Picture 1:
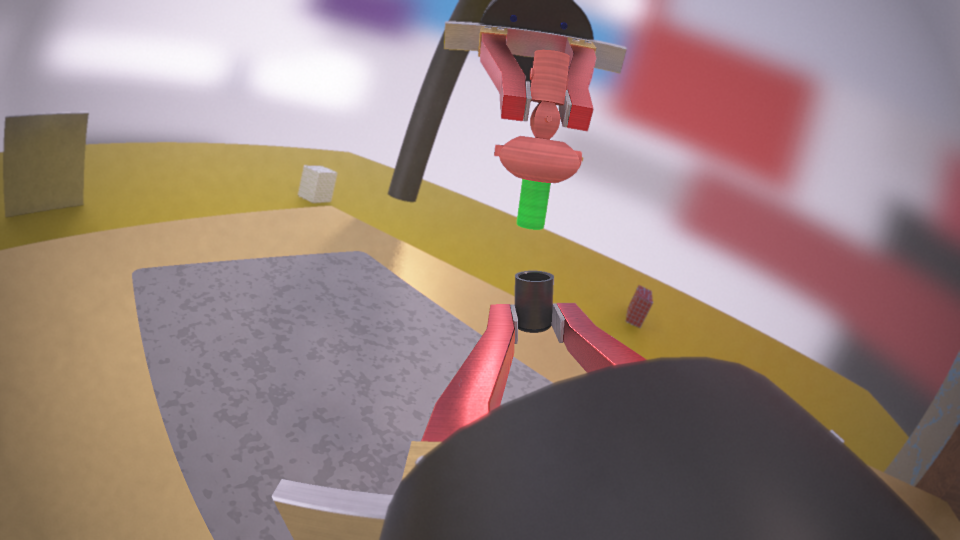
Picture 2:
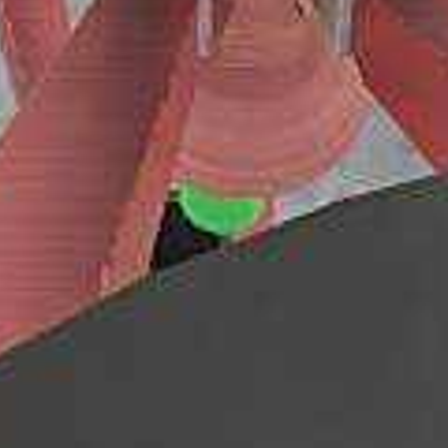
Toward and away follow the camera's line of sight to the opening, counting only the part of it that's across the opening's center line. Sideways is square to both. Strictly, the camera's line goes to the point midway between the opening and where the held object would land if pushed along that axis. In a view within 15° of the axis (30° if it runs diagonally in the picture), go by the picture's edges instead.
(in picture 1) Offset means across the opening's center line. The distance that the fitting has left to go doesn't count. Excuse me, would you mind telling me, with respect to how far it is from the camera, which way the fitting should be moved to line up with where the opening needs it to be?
Nearer the camera
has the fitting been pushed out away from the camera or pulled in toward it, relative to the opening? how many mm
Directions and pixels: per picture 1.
pushed out away from the camera, 3 mm
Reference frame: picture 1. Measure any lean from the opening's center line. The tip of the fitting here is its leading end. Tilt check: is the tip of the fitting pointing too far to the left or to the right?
left
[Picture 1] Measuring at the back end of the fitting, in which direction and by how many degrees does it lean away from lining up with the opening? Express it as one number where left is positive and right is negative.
-7°
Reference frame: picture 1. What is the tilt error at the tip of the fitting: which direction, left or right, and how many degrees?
Left, 7°
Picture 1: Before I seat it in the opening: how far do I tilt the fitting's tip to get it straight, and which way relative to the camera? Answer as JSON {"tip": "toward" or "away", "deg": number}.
{"tip": "toward", "deg": 5}
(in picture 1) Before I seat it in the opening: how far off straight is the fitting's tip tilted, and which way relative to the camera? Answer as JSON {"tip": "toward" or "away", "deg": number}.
{"tip": "away", "deg": 5}
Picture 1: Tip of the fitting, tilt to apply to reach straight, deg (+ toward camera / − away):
5°
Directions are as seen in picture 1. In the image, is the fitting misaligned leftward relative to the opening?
Yes
